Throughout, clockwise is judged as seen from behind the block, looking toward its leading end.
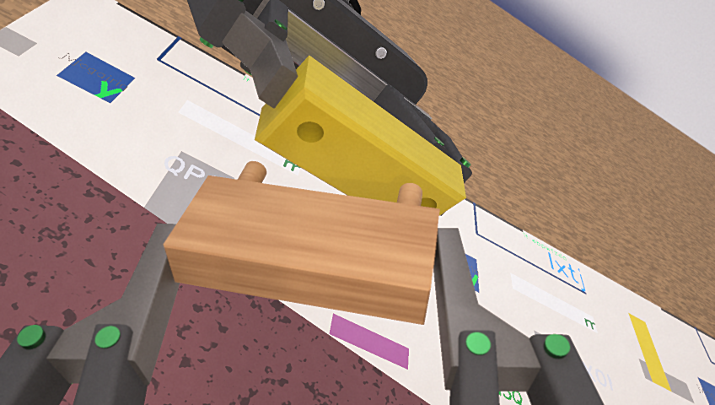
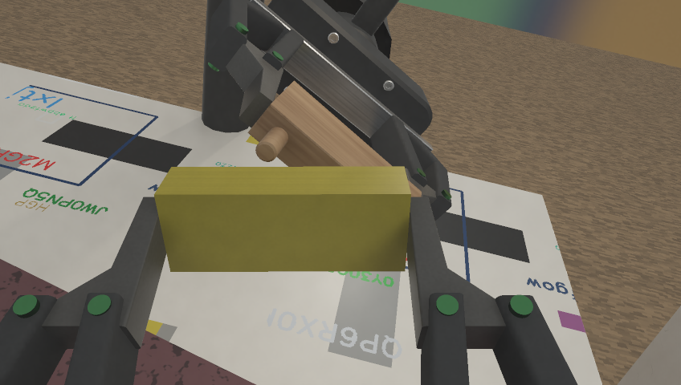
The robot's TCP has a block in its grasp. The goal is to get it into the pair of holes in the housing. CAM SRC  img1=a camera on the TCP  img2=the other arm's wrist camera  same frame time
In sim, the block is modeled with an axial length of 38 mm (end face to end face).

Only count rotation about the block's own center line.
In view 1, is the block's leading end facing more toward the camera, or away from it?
away
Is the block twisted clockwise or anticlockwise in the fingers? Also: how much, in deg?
clockwise, 1.5°
